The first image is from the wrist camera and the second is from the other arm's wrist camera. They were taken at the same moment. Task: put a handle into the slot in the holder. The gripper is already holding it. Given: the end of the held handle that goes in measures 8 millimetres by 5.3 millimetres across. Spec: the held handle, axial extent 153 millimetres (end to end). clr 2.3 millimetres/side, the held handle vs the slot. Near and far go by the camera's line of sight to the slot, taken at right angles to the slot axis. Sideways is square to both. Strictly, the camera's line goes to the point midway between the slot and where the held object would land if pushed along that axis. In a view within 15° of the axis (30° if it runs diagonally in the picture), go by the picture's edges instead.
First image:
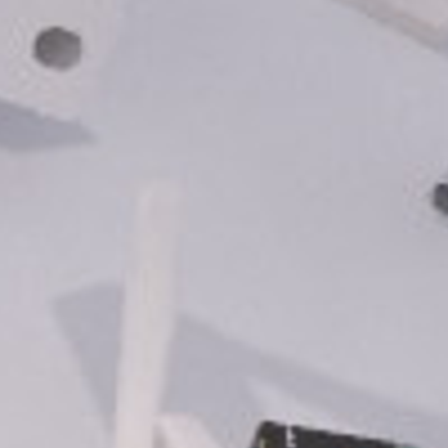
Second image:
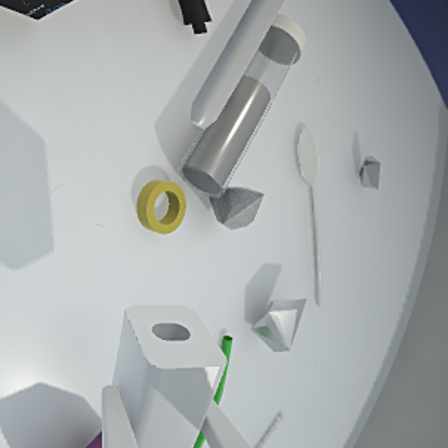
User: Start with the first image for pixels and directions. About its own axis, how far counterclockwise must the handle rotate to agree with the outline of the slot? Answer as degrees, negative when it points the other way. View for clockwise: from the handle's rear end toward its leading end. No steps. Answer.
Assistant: -17
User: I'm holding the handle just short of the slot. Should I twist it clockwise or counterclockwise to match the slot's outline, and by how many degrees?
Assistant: Clockwise, 17 degrees.
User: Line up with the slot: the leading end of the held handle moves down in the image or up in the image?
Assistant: Up
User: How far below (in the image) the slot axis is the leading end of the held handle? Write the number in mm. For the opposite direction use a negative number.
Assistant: 2.4
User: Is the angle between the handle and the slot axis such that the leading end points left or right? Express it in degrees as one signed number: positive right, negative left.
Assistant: 25
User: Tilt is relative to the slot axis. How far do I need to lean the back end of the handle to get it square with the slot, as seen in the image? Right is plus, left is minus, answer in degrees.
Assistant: 25°
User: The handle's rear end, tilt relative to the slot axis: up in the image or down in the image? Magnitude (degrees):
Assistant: 8° up
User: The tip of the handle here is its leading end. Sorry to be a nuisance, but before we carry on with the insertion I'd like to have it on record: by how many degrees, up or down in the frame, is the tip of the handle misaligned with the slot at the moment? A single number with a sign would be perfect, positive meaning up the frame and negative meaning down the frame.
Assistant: -8°
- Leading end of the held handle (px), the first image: [162, 191]
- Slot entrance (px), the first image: [58, 49]
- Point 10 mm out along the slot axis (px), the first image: [72, 66]
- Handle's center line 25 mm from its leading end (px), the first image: [158, 239]
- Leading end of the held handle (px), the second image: [196, 124]
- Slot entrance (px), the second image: [171, 331]
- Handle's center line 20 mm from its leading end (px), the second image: [232, 63]
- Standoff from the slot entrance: 61.4 mm
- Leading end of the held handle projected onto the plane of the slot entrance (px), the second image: [162, 328]
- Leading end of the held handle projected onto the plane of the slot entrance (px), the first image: [63, 58]
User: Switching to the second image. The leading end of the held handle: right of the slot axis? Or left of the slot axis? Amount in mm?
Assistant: 2.8 mm left
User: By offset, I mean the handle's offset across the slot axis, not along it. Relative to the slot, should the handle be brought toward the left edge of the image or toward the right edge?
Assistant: It should be brought toward the right edge.
